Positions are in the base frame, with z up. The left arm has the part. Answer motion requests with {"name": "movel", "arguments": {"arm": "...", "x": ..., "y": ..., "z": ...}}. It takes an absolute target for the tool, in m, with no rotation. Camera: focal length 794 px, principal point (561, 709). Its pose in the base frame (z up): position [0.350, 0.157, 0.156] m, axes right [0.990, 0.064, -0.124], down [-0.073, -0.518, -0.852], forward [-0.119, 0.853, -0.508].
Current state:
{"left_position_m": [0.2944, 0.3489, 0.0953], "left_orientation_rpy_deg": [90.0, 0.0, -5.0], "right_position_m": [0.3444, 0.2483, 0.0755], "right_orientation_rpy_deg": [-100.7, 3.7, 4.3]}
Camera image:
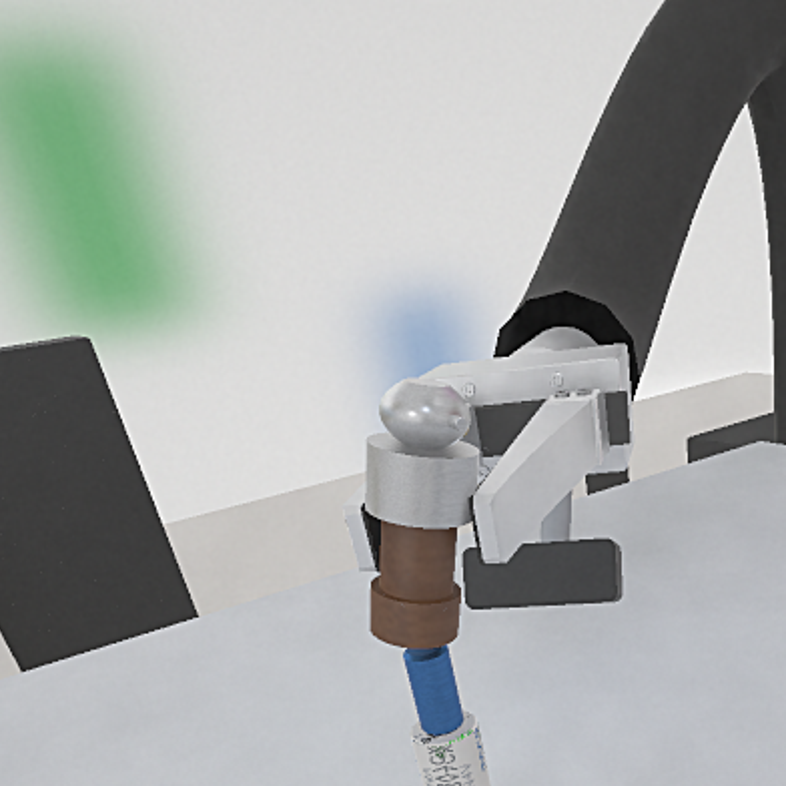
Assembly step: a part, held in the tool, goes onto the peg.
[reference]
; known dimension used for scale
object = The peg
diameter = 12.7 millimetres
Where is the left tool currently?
[0.2944, 0.3489, 0.0953]
